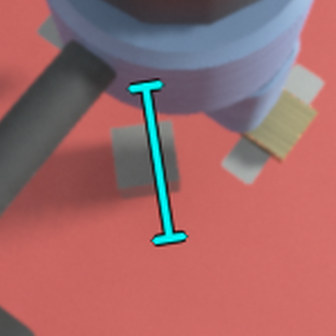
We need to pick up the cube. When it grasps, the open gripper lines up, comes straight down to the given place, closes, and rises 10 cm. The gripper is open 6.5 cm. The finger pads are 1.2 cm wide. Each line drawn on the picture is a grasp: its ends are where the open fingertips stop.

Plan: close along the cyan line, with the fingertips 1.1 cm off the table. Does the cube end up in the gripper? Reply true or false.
true
